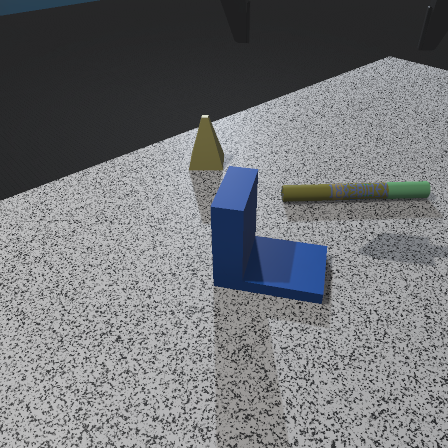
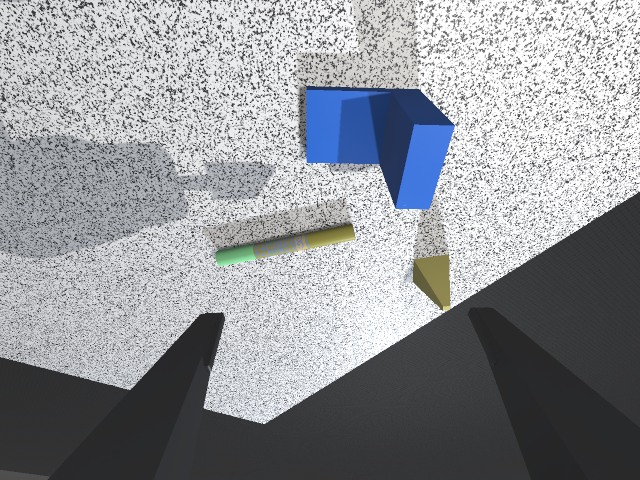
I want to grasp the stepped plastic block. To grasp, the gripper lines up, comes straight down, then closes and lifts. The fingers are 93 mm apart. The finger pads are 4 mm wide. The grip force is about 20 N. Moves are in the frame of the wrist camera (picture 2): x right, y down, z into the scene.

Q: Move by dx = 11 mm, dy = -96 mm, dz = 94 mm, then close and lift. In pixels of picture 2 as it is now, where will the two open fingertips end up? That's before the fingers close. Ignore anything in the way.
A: (283, 141) and (418, 139)

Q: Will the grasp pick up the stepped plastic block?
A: No.

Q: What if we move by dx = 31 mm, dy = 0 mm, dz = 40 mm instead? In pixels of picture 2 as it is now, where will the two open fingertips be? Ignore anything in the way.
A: (308, 296) and (490, 292)
